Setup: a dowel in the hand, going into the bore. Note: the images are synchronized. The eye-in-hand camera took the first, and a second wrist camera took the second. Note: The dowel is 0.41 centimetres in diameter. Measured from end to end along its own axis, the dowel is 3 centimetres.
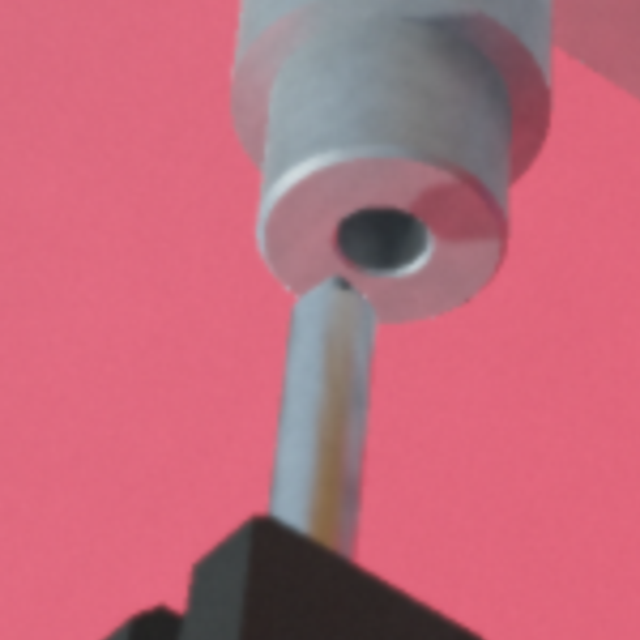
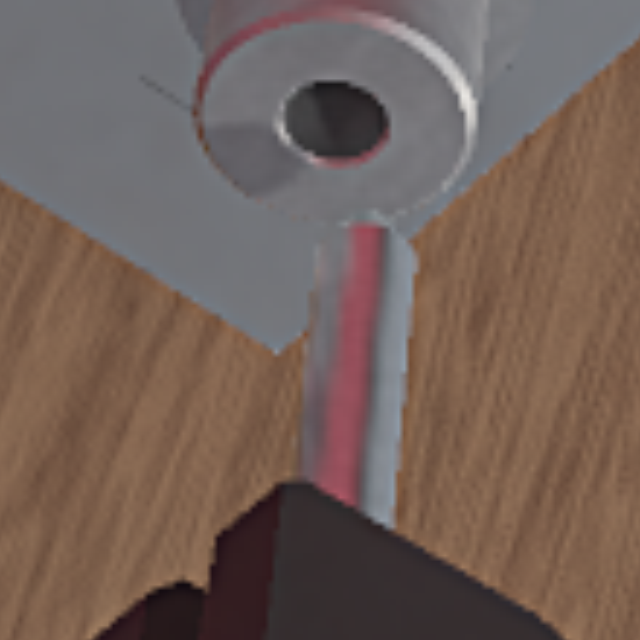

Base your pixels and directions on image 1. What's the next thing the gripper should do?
Move the dowel 2.0 mm right and 1.3 mm away from the camera. Then push it straight in.
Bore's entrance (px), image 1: (382, 242)
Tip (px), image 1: (337, 282)
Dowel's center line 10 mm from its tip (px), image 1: (321, 443)
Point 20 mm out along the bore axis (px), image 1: (360, 580)
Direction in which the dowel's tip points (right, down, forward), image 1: [0.02, -0.57, 0.82]
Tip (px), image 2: (370, 216)
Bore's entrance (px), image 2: (333, 124)
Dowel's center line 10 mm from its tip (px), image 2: (352, 396)
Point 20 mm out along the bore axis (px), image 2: (283, 474)
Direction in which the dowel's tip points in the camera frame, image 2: [0.02, -0.57, 0.82]
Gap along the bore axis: 4.0 mm
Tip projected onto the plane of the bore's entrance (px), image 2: (378, 152)
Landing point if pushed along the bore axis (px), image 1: (342, 219)
